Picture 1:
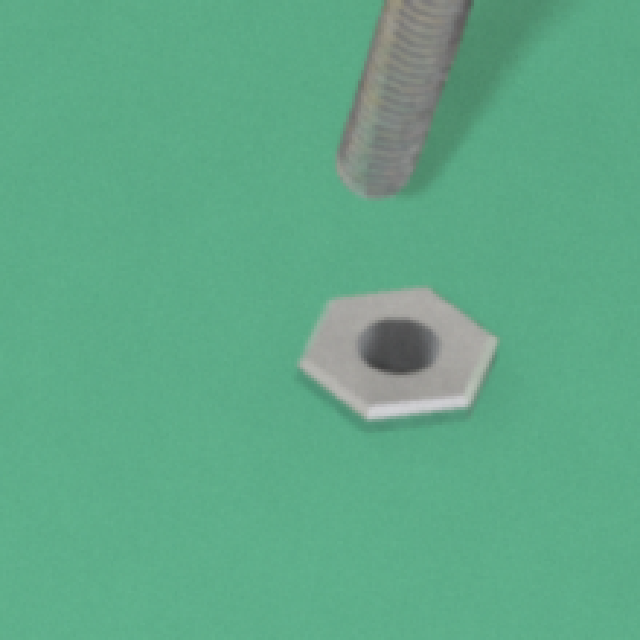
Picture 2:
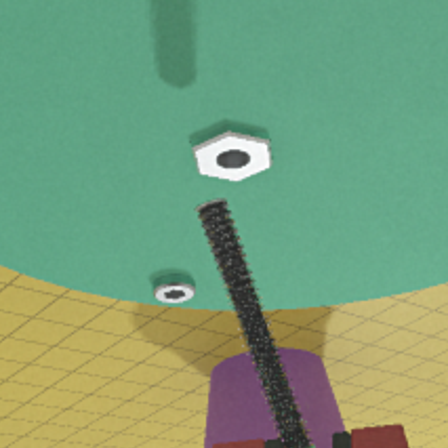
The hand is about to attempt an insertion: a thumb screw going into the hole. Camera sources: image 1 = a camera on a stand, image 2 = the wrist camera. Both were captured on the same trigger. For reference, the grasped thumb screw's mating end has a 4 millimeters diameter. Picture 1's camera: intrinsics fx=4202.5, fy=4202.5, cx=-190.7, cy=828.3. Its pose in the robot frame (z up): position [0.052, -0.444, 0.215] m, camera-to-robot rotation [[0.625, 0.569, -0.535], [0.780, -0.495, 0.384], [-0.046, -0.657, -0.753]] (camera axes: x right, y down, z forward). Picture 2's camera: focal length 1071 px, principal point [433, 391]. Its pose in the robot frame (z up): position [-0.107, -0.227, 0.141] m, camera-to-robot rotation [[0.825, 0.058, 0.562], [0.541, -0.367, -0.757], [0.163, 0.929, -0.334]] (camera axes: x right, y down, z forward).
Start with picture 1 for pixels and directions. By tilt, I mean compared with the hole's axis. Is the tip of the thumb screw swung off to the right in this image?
No.
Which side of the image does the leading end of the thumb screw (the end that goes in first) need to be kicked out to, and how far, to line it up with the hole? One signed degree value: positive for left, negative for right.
-7°
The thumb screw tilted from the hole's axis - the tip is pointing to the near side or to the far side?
Far side
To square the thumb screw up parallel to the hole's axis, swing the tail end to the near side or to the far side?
Far side
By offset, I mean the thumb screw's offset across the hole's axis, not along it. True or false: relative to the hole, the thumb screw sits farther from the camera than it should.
True
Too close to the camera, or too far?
Too far.
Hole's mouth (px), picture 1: [398, 346]
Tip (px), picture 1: [374, 165]
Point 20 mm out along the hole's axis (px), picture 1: [423, 30]
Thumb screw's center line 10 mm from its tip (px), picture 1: [404, 75]
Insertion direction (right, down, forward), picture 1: [0.05, 0.66, 0.75]
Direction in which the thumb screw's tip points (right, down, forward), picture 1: [-0.01, 0.28, 0.96]
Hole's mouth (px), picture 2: [233, 159]
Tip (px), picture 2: [210, 202]
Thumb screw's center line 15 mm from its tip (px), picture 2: [255, 328]
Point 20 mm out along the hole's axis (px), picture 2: [251, 311]
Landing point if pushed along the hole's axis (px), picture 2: [204, 143]
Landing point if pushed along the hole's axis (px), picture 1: [365, 284]
